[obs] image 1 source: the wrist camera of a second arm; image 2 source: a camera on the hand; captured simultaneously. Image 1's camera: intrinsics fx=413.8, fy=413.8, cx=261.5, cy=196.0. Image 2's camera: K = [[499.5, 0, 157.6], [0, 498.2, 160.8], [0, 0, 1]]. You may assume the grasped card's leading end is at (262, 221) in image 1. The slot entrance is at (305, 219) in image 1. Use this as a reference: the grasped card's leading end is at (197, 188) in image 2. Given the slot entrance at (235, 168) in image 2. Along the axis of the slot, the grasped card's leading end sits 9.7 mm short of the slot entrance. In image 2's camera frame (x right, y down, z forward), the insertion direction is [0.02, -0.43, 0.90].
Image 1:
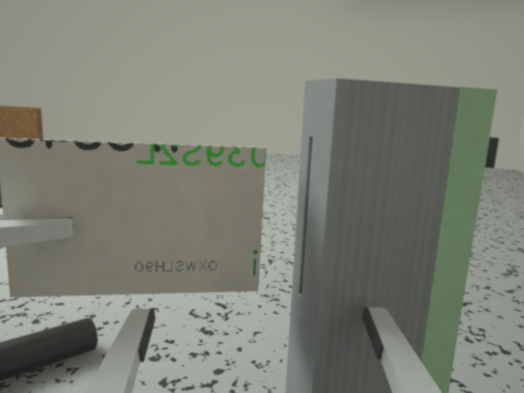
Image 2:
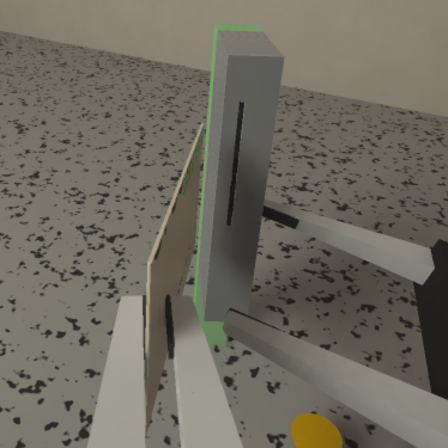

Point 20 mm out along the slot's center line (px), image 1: (249, 222)
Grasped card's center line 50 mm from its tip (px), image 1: (118, 221)
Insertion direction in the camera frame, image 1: [0.94, -0.04, 0.35]
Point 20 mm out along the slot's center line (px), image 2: (241, 192)
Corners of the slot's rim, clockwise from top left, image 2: (239, 103), (244, 104), (231, 225), (226, 225)
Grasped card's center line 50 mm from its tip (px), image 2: (174, 265)
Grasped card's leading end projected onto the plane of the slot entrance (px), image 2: (196, 177)
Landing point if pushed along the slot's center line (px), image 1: (286, 220)
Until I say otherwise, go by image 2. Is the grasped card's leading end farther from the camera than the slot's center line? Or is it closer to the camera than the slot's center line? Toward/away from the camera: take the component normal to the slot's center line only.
Farther
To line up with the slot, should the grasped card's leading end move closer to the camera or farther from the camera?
Closer
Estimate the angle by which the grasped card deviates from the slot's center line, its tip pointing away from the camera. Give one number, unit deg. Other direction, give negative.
+3
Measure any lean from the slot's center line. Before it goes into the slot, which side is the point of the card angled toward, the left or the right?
It's angled toward the right.
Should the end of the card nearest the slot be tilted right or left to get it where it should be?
left
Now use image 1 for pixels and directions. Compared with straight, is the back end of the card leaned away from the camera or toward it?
Away from the camera
